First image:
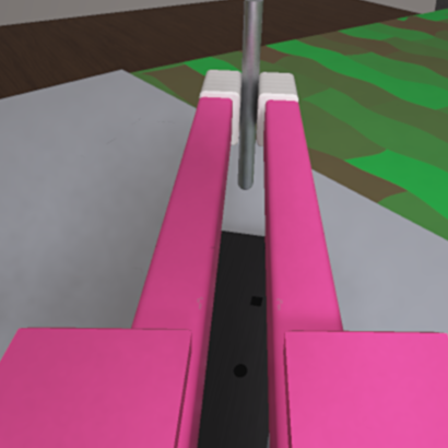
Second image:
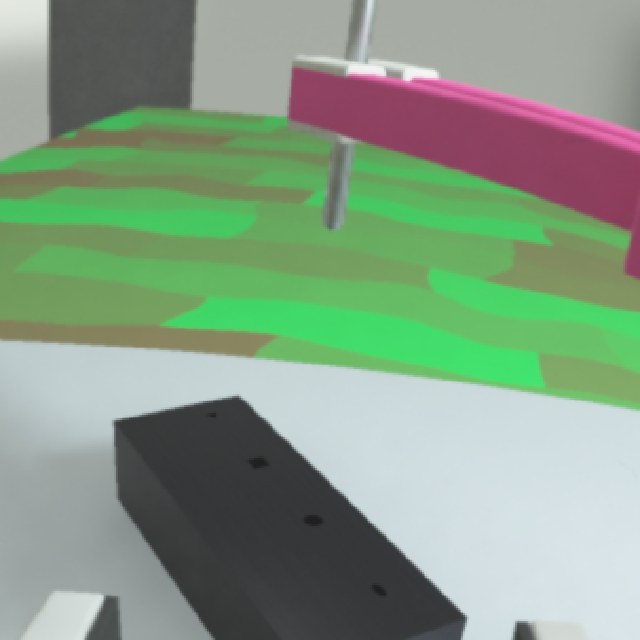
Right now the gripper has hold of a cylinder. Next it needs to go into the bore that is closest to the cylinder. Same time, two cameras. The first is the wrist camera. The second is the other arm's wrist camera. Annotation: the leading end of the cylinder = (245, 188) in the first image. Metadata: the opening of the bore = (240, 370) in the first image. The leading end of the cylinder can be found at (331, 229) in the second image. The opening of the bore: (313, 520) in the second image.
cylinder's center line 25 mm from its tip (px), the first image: (248, 119)
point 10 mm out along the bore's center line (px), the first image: (240, 351)
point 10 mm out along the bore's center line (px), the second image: (316, 488)
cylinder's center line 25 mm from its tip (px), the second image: (347, 122)
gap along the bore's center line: 77.2 mm
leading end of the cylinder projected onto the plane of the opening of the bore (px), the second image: (304, 512)
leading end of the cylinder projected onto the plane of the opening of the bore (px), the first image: (242, 360)

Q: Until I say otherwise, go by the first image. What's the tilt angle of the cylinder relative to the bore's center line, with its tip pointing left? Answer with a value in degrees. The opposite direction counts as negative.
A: +1

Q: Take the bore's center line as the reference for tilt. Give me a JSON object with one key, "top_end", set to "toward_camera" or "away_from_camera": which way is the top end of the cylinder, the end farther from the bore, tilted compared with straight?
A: {"top_end": "toward_camera"}

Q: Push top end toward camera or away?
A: away

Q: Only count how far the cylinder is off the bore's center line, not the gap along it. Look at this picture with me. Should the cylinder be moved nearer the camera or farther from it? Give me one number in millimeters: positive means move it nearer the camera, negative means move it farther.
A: +4.1 mm

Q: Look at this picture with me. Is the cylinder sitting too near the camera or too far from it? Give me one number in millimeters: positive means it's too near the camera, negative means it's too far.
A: -4.1 mm
